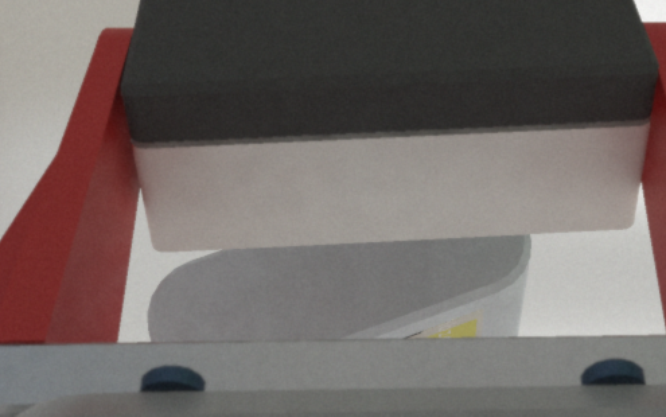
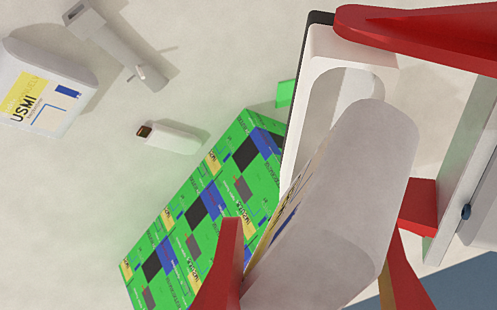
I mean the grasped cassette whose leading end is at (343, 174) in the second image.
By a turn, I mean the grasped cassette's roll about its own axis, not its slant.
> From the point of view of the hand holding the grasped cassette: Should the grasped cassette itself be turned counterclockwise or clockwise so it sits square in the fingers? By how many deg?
28 degrees counterclockwise

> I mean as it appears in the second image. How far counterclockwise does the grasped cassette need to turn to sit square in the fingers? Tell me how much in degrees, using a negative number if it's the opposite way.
28

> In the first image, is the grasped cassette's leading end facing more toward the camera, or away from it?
toward

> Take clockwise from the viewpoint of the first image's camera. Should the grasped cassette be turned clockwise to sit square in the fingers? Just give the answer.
yes
